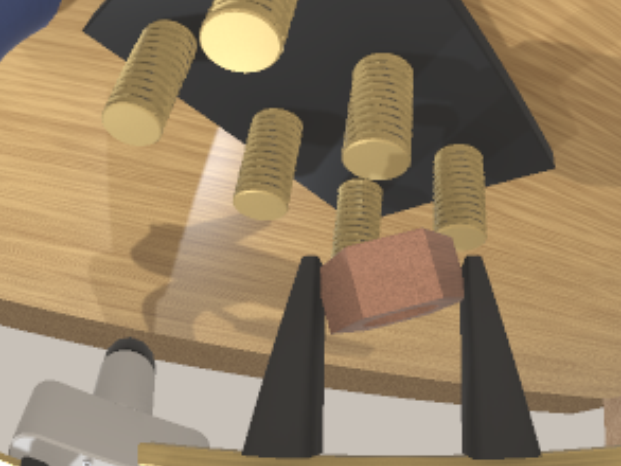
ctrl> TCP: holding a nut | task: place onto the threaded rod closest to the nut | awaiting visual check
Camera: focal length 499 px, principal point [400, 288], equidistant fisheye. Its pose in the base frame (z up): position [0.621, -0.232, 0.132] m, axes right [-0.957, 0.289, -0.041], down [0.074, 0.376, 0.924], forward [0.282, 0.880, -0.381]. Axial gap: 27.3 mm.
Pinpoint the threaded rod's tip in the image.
[375, 162]
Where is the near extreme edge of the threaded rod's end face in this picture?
[377, 142]
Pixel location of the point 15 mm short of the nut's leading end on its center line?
[398, 308]
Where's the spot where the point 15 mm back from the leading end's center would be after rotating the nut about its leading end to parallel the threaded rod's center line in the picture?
[380, 307]
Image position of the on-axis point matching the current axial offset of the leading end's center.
[369, 247]
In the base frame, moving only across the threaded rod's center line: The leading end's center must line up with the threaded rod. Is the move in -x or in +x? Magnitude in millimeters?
+x, 2.8 mm
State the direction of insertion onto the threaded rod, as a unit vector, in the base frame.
[0.00, 0.00, -1.00]
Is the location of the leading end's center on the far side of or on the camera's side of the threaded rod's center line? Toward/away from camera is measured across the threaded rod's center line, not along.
Far side
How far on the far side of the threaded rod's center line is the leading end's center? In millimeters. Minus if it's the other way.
+2.5
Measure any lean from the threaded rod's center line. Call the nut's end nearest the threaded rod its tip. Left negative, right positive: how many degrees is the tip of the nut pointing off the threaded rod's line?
-18°
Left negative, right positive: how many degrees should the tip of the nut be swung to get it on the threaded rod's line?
18°
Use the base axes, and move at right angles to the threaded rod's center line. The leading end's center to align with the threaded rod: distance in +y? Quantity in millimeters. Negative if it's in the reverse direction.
-3.7
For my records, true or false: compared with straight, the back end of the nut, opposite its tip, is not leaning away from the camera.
False
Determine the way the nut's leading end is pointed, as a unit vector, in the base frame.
[0.22, -0.30, -0.93]
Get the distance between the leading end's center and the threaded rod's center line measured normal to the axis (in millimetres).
4.7 mm
